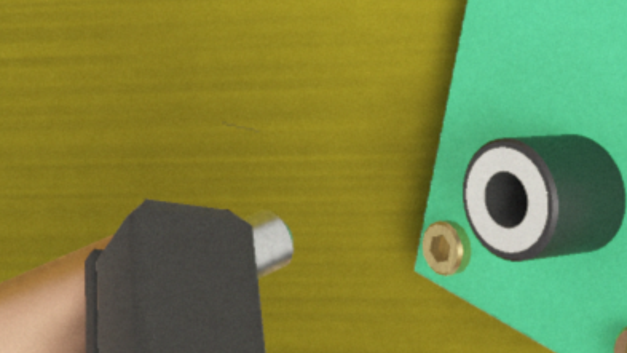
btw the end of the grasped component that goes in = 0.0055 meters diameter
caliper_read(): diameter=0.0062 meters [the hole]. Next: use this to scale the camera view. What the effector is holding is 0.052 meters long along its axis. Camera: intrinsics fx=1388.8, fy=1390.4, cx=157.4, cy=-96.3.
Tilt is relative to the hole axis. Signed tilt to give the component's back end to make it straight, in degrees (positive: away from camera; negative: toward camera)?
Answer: -6°
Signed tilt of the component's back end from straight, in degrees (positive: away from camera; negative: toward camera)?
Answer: +6°
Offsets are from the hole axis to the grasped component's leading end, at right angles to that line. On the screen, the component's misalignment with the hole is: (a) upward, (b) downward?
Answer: (b) downward
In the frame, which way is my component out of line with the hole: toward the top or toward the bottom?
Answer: bottom
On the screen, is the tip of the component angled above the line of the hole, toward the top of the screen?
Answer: Yes
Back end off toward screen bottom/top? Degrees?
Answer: Toward screen bottom, 16°
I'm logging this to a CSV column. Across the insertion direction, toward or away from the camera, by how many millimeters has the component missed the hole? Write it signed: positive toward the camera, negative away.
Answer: 1
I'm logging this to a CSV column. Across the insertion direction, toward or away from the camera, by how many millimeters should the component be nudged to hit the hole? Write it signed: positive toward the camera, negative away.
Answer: -1
